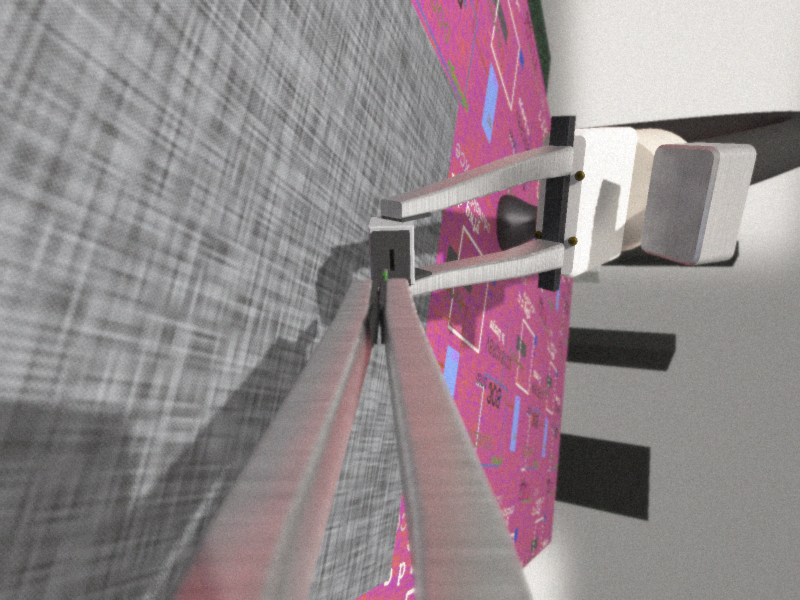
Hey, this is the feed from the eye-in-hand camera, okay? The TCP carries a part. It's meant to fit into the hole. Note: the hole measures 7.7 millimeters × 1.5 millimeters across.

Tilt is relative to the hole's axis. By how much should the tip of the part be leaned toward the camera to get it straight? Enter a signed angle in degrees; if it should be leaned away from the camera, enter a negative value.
6°
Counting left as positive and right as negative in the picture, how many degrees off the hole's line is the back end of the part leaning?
2°
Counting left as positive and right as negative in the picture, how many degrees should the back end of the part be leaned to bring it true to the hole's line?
-2°
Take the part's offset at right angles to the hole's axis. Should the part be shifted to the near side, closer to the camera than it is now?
Yes
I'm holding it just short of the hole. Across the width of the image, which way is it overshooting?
To the left.
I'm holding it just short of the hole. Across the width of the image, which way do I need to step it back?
To the right.
